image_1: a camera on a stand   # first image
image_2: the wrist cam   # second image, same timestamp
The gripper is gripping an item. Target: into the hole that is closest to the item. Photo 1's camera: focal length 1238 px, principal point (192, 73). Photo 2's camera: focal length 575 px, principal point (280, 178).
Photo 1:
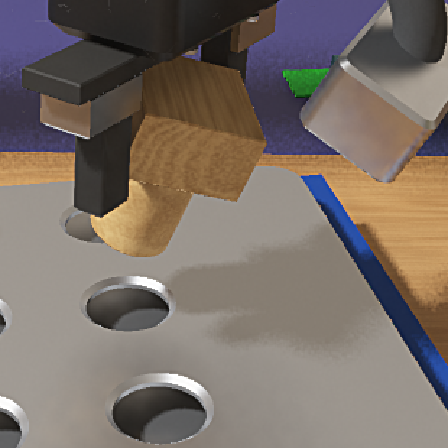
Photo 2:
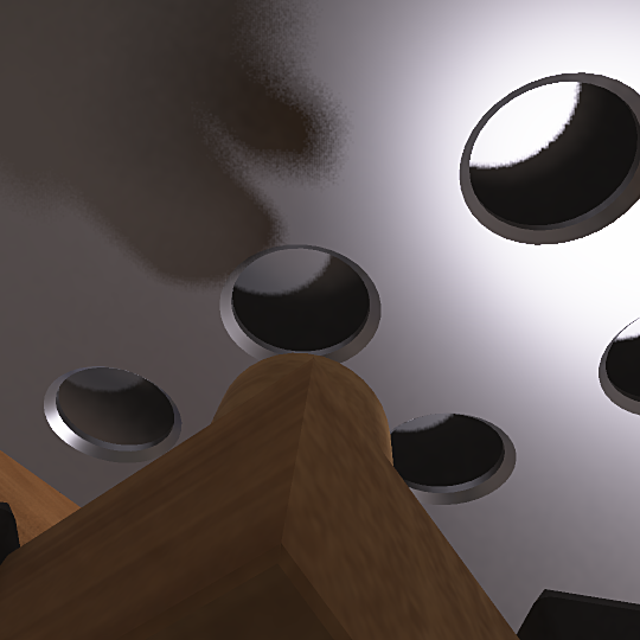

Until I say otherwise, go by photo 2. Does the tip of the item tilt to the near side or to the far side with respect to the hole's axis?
far side

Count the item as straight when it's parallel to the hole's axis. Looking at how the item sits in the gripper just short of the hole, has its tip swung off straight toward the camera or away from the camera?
Its tip has swung 21° away from the camera.

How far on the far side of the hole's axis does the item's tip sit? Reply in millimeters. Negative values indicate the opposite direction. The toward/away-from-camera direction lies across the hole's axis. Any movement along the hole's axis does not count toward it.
0

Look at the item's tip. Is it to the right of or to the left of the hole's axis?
right

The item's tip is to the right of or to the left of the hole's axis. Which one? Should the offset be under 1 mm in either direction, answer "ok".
right

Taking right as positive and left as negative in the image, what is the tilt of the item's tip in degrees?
4°

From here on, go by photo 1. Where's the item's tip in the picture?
(127, 232)

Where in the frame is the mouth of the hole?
(127, 302)

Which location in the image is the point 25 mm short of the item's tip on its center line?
(157, 170)

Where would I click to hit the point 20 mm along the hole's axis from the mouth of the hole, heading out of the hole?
(128, 249)

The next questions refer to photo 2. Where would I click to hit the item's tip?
(302, 431)

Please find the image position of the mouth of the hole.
(299, 311)

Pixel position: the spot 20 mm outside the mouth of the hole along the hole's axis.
(295, 394)

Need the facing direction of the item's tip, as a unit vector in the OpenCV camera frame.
[0.13, -0.12, 0.98]

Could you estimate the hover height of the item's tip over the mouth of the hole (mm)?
27

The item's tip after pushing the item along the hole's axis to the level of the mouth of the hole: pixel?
(306, 310)

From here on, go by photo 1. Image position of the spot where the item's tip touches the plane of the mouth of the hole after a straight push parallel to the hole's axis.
(127, 305)
